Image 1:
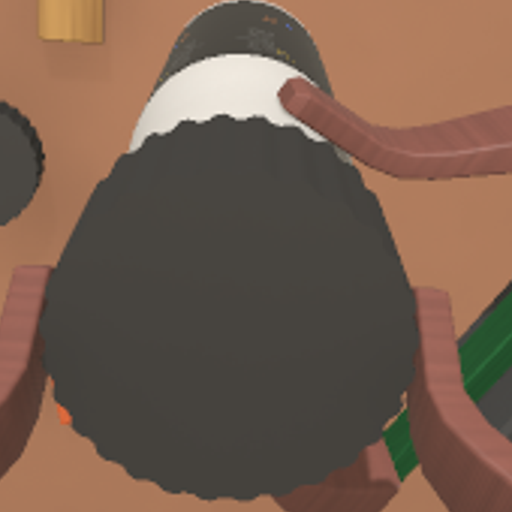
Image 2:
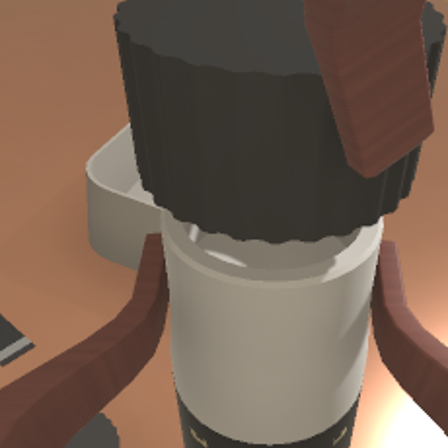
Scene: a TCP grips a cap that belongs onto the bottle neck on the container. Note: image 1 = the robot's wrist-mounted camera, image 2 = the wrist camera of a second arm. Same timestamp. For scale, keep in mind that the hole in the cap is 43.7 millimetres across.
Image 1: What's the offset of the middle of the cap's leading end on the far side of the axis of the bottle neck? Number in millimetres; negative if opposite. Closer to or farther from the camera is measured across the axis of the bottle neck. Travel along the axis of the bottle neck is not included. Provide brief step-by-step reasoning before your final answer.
Image 1: leading end at (235, 271), bottle neck at (236, 247)
Image 2: leading end at (276, 158), bottle neck at (272, 209)
Let g be the gap along the axis, d the offset away from image 1's camera, and s the offset to the right in image 1
s ≈ 0.0 mm
In image 1 it looks 3.6 mm out along the axis: 0.38 g + 0.92 d = 3.6
In image 2 it looks 9.0 mm out along the axis: 0.82 g - 0.3 d - 0.5 s = 9.0
Solving: g = 10.8 mm, d = -0.5 mm
=> -0.5
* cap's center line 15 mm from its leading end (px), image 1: (232, 315)
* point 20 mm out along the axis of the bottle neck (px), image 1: (233, 301)
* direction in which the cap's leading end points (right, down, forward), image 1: [-0.03, -0.46, 0.89]
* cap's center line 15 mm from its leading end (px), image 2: (279, 76)
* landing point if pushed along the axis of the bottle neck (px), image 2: (275, 208)
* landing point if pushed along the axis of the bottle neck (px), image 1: (236, 244)
